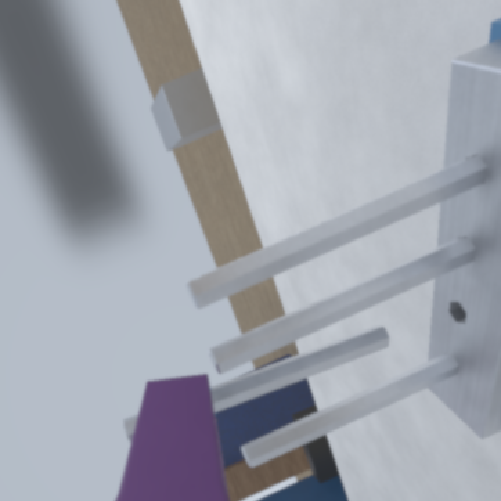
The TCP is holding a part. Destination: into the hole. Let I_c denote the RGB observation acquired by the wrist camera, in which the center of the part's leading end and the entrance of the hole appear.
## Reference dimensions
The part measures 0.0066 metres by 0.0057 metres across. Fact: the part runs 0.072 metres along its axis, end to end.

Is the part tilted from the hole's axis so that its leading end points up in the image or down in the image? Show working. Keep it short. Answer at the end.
Leading end at (383, 335)
50 mm back along its center line: (206, 402)
If it were straight, that would be at (210, 414)
The difference has a component of 12.1 px up in the image
At about 3.92 px/mm, that's 12.1 / 3.92 = 3.1 mm
Its back end leans asin(3.1 / 50) = 4° that way, so its leading end points down in the image
=> Down
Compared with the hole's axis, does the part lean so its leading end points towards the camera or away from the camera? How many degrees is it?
Away, 4°
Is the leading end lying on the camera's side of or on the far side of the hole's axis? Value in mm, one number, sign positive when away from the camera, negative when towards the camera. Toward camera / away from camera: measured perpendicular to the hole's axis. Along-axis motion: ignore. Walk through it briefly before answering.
Leading end at (383, 335), hole at (457, 312)
Gap along the axis ≈ 18.2 mm
Pushed straight in, it lands at (445, 307)
Its miss has a component of 8.3 px away from the camera
Scale that way ≈ 2.22 px/mm
Offset = 8.3 / 2.22 = 3.7 mm
=> +3.7
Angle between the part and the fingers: 73°
